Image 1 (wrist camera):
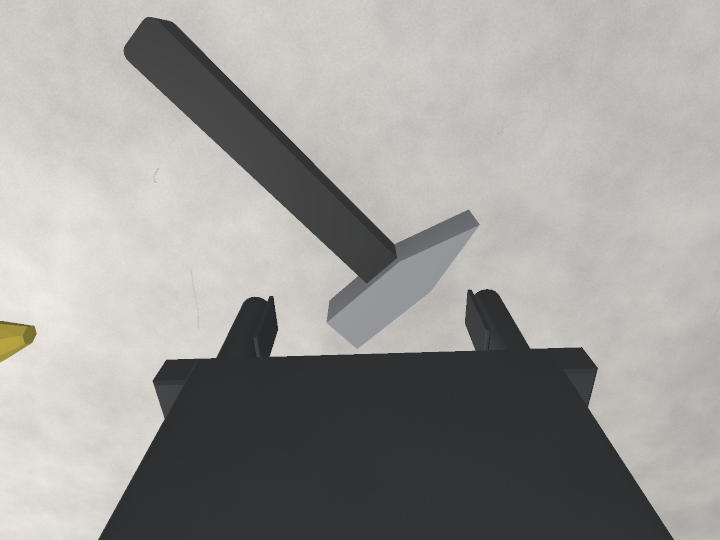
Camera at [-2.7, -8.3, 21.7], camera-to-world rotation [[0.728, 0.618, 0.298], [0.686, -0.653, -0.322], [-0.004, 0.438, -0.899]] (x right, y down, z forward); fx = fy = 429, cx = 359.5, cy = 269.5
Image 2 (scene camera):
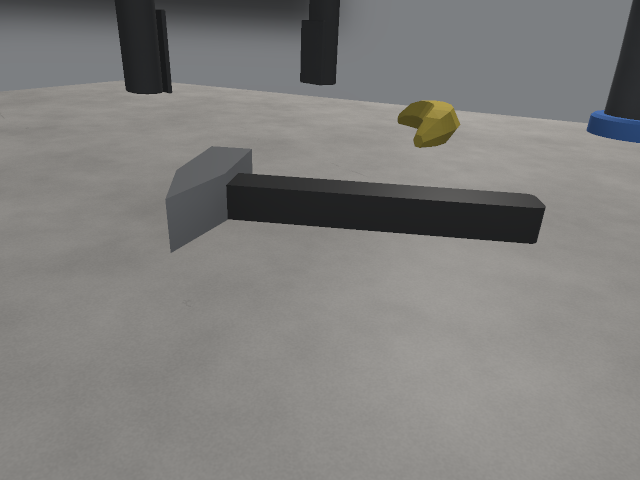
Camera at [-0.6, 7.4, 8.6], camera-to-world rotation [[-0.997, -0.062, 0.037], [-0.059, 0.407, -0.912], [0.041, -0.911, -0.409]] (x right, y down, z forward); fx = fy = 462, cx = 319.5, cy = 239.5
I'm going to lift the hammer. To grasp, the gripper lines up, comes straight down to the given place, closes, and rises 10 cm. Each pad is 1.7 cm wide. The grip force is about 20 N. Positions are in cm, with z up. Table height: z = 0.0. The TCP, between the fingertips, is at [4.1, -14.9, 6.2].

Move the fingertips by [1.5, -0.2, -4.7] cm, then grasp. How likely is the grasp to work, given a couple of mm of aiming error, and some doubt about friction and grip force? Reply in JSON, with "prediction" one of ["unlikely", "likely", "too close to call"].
{"prediction": "likely"}
